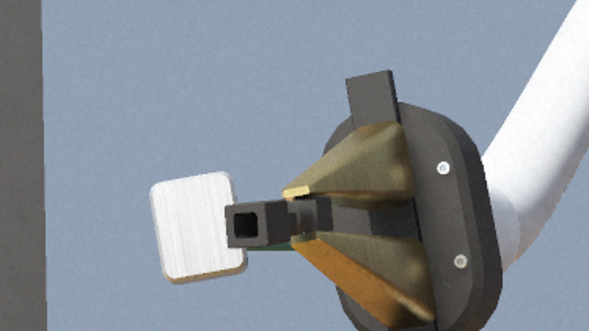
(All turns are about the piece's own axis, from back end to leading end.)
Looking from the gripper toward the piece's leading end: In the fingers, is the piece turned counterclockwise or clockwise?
Counterclockwise
